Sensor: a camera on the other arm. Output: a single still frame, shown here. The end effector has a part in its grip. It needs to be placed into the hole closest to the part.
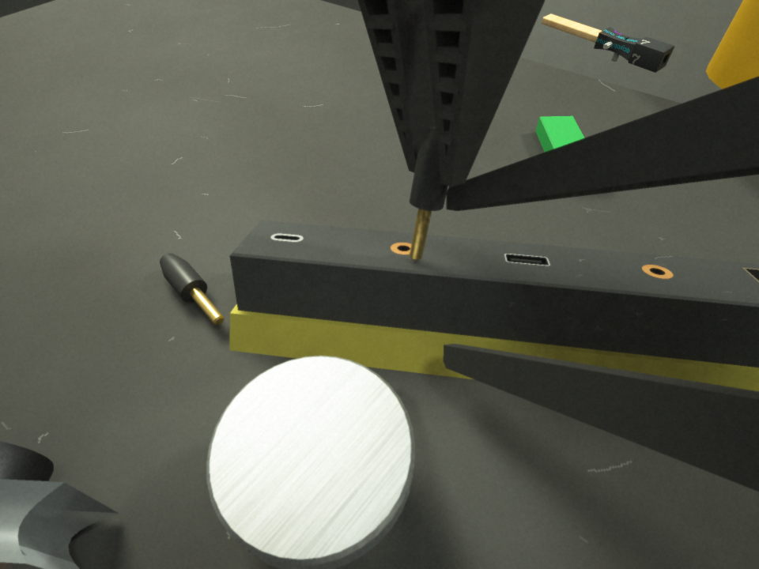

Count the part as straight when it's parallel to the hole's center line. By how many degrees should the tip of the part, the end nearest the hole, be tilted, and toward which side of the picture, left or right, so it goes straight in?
6° to the right
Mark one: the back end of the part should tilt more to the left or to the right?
left
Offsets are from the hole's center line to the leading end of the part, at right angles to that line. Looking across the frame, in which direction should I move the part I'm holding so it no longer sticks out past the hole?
To the left.
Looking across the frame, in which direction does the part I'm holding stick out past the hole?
To the right.
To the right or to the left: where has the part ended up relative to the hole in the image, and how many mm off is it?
To the right, 3.9 mm
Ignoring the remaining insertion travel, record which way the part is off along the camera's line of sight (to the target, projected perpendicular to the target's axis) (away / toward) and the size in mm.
Toward, 8.7 mm
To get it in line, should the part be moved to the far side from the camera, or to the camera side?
To the far side from the camera, 8.7 mm.
